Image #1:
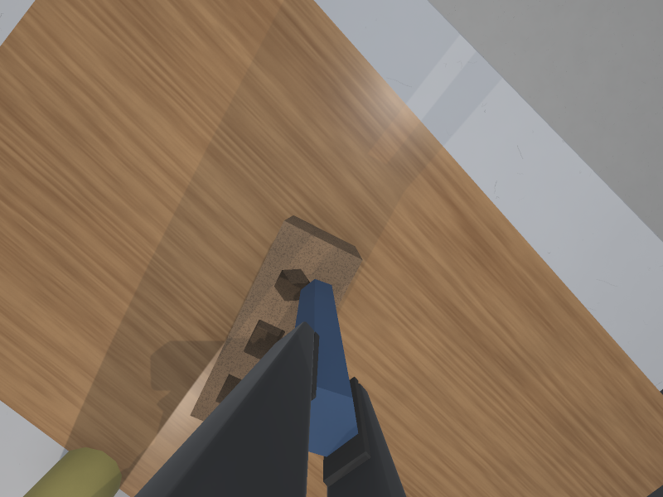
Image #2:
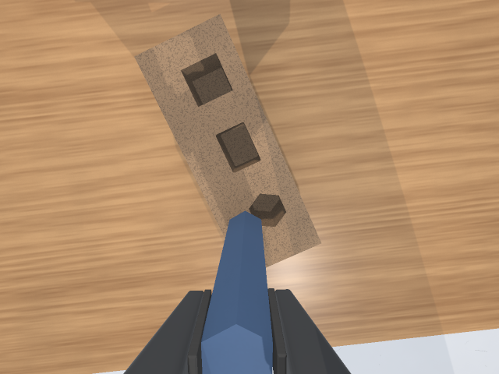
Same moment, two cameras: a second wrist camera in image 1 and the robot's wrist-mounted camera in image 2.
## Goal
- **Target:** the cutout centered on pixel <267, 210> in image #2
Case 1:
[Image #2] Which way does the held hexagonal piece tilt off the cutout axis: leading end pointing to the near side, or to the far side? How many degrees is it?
Near side, 1.7°
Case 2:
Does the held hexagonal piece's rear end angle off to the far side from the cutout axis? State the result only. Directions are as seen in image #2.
Yes
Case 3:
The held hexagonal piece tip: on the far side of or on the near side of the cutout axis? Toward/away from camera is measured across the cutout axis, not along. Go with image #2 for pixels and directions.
Far side
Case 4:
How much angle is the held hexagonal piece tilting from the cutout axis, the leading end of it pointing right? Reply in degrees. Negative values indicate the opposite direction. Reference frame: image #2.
1.5
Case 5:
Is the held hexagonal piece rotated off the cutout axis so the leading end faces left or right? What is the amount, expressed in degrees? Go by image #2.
Right, 1.5°
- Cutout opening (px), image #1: (292, 285)
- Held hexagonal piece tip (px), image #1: (317, 296)
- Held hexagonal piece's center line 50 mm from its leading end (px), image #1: (318, 329)
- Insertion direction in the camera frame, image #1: [-0.01, -0.17, 0.98]
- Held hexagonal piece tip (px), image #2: (245, 228)
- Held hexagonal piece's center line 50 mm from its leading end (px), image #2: (243, 263)
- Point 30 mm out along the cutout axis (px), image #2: (271, 223)
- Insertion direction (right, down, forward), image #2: [-0.01, -0.17, 0.98]
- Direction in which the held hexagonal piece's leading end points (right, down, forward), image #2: [0.01, -0.21, 0.98]
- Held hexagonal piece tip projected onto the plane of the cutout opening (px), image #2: (245, 225)
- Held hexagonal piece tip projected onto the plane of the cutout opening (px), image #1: (318, 292)
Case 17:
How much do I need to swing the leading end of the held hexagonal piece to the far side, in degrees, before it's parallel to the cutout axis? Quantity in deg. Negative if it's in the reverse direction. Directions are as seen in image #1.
-0.7
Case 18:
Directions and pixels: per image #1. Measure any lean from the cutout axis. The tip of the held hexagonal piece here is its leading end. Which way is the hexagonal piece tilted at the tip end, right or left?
Left
